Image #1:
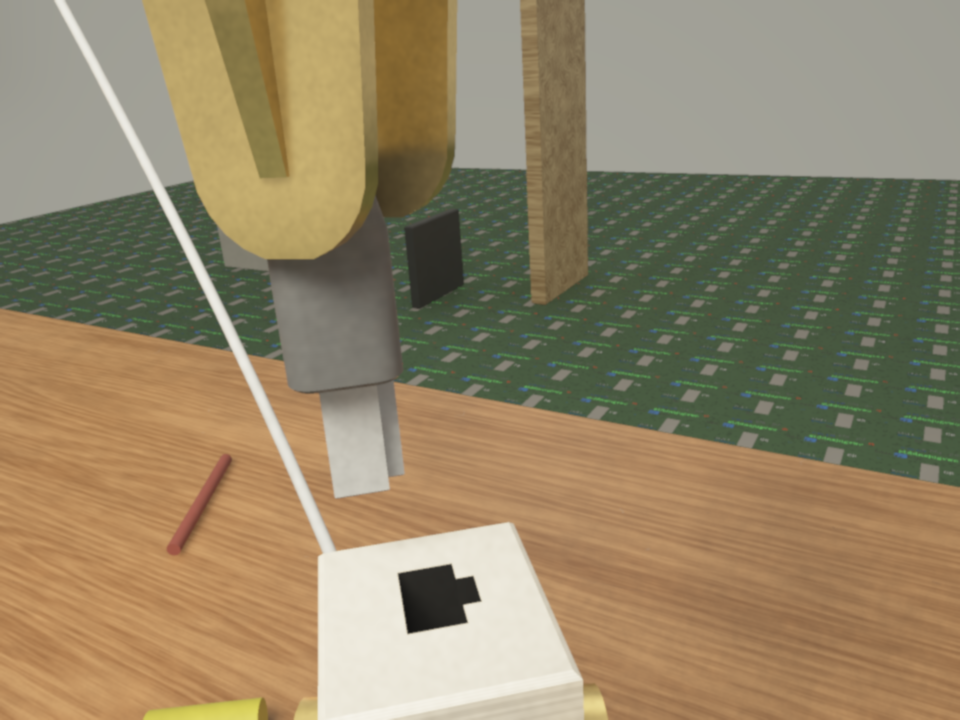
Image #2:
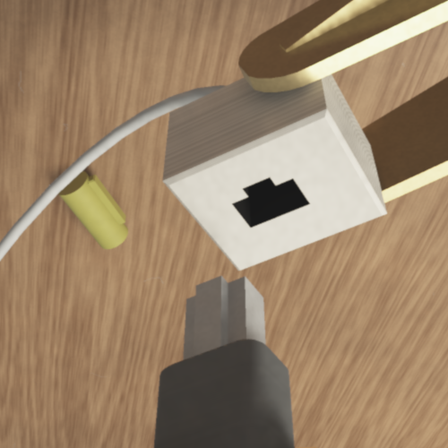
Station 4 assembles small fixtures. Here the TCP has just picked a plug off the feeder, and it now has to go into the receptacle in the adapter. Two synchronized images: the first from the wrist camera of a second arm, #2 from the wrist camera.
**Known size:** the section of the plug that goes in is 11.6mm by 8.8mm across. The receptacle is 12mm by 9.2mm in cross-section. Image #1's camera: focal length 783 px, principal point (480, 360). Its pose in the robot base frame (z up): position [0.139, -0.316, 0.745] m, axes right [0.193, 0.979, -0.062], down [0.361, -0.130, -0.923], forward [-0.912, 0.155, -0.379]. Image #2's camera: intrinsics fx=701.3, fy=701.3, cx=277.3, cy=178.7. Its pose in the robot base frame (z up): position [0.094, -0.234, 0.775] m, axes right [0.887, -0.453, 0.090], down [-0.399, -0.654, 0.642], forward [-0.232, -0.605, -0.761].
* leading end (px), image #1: (360, 473)
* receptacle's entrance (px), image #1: (430, 596)
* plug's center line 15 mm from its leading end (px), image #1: (344, 364)
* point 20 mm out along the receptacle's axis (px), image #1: (413, 445)
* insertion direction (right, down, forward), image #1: [0.07, 0.94, 0.34]
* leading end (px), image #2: (225, 297)
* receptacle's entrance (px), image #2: (271, 203)
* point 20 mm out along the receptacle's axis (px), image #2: (277, 293)
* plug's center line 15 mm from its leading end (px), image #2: (224, 371)
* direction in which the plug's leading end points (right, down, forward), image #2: [-0.05, -0.66, 0.75]
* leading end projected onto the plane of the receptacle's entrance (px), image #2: (225, 251)
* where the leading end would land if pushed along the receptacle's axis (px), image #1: (370, 546)
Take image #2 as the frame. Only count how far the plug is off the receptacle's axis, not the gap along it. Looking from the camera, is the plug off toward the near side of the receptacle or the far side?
Far side
